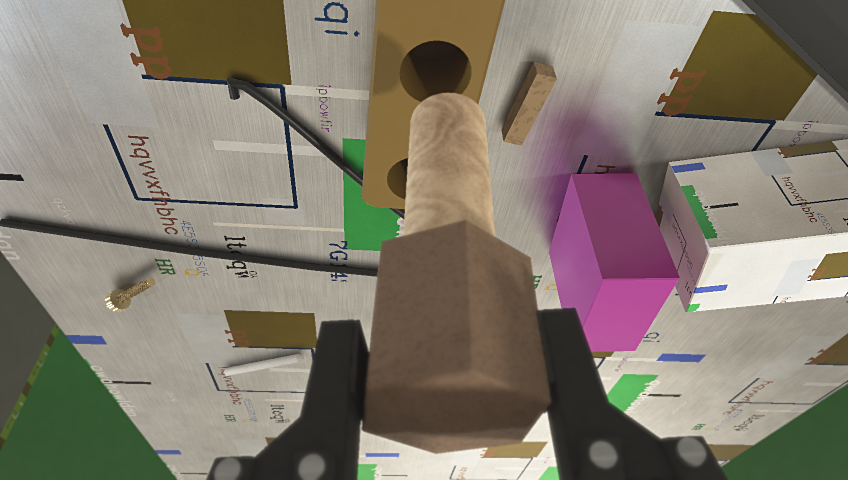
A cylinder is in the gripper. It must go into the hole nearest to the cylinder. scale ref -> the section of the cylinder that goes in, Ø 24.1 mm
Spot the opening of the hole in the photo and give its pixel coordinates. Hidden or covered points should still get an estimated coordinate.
(435, 74)

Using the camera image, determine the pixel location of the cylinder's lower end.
(447, 125)

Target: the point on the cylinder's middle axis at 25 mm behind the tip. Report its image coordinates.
(448, 177)

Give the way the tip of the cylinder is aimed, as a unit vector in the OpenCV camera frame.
[0.02, -0.75, 0.66]

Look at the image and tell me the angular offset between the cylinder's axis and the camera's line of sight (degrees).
36.7

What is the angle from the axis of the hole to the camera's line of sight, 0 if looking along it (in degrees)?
32.2

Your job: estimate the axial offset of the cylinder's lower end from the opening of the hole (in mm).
34.2

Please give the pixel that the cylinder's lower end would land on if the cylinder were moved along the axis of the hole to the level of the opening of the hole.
(443, 67)

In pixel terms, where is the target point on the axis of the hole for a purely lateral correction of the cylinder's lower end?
(439, 132)

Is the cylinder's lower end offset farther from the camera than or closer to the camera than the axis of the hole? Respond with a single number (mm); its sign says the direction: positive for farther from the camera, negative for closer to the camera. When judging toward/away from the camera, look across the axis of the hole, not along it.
-2.6

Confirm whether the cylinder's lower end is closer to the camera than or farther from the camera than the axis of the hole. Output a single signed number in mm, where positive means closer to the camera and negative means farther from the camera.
+2.6

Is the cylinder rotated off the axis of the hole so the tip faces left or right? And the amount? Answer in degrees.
2.5° right

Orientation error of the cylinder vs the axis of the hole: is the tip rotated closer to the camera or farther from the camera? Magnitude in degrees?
0.7° farther

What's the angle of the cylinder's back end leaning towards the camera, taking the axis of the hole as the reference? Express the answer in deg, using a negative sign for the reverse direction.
+0.7
